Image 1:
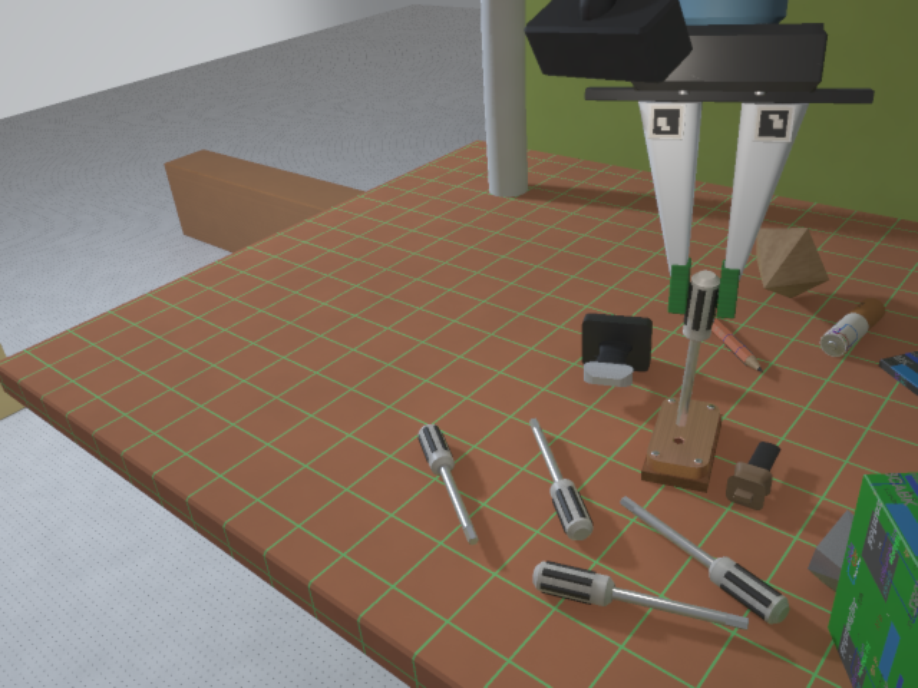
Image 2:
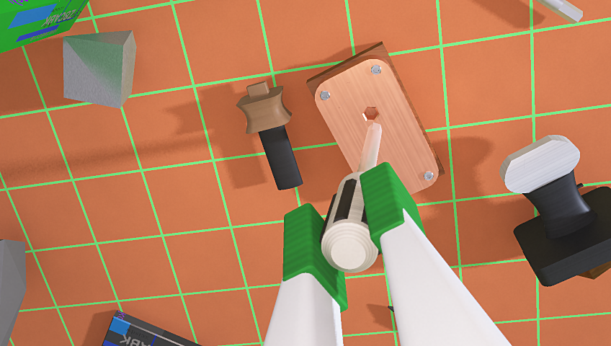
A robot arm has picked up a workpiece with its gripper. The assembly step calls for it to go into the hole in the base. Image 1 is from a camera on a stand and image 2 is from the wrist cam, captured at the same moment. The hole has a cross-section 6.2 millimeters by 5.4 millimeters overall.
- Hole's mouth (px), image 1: (678, 440)
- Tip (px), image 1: (680, 424)
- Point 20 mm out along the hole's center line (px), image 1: (680, 413)
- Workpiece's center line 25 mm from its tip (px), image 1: (686, 391)
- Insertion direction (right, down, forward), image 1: [0.08, 0.85, 0.52]
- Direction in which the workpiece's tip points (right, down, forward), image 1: [0.03, 0.80, 0.59]
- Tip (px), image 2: (375, 128)
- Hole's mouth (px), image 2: (371, 114)
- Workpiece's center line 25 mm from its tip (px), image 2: (371, 148)
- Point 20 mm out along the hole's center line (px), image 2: (372, 129)
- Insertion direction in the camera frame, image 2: [0.09, -0.40, 0.91]
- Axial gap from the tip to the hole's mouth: 9.4 mm
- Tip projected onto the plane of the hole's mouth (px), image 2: (374, 121)
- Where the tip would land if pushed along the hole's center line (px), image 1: (679, 436)
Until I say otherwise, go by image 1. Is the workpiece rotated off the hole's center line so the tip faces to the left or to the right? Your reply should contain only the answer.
Left
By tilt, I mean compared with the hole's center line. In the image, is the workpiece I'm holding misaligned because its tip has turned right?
No
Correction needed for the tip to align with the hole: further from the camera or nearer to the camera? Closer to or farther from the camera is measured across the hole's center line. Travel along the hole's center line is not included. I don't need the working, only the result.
Nearer
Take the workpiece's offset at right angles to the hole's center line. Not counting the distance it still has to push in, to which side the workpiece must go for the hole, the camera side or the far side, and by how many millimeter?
To the camera side, 3.8 mm.
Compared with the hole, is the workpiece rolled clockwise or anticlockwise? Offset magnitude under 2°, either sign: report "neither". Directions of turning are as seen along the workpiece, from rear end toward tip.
Clockwise
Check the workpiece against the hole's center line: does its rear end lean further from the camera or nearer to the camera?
Nearer
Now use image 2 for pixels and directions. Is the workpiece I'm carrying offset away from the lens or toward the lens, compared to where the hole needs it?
It's offset away from the lens.
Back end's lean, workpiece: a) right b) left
b
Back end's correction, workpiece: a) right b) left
a
